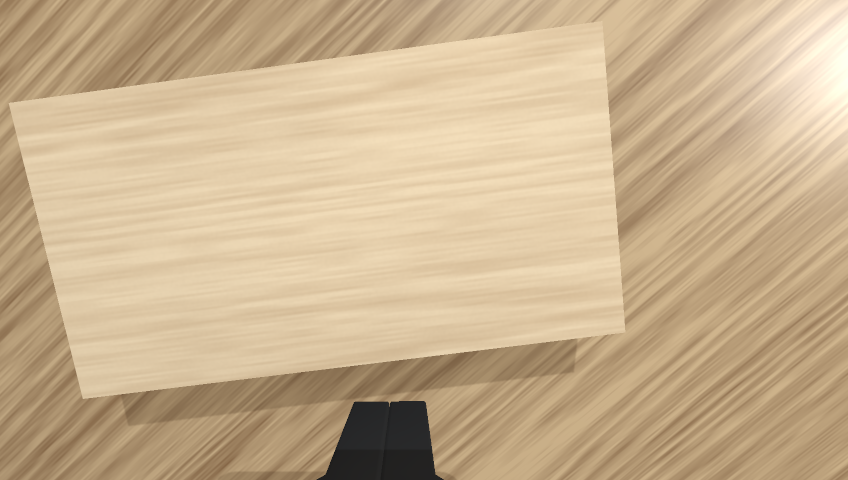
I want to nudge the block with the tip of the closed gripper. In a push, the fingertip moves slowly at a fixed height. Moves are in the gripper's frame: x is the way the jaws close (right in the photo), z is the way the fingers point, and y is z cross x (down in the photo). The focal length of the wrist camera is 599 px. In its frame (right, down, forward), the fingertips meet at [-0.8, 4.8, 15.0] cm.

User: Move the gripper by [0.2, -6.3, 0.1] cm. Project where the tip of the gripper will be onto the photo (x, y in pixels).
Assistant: [391, 176]

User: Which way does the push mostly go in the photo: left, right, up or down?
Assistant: up

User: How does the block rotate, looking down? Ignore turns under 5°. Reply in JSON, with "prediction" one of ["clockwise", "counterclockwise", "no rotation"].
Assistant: {"prediction": "counterclockwise"}
